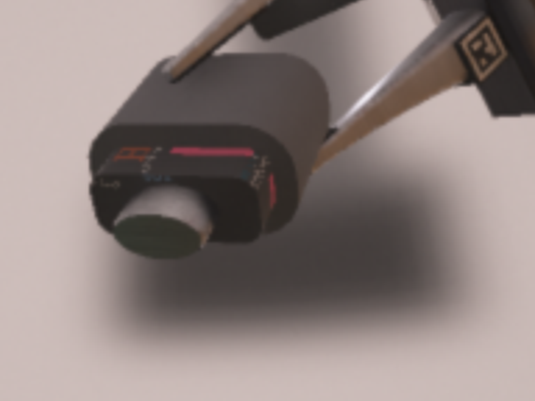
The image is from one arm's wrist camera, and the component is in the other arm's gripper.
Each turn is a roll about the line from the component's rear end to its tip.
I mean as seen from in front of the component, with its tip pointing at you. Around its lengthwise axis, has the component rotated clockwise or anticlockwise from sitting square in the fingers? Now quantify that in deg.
25° clockwise
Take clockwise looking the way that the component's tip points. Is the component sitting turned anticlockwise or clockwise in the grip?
anticlockwise
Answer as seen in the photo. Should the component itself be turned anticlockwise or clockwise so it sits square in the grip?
anticlockwise
